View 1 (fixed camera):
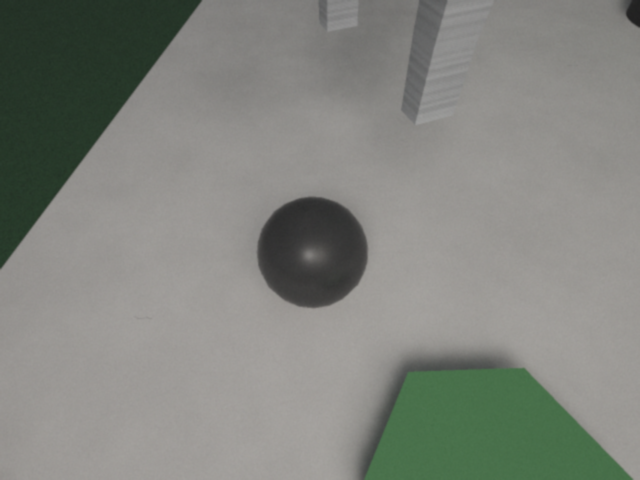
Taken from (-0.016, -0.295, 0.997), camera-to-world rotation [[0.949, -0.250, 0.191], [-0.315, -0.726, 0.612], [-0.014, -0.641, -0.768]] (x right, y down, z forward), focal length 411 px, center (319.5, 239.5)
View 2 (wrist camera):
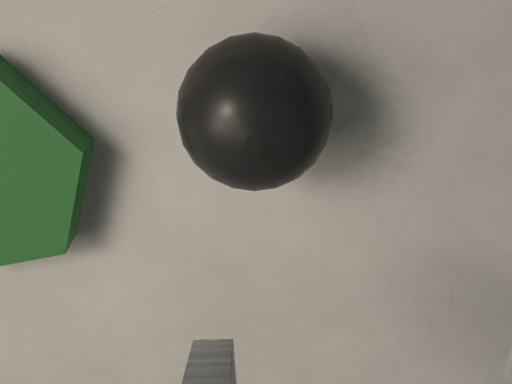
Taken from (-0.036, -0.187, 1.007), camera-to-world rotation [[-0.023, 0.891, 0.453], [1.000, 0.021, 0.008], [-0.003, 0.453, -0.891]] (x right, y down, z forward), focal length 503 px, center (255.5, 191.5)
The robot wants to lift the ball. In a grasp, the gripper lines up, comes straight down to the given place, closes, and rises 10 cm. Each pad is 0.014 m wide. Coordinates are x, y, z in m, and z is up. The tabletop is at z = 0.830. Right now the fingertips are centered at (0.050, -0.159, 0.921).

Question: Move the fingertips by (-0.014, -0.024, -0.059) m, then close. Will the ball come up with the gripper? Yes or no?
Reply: No

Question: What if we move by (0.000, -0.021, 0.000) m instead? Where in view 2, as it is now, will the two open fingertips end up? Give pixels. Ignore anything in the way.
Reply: (142, 359) and (416, 353)
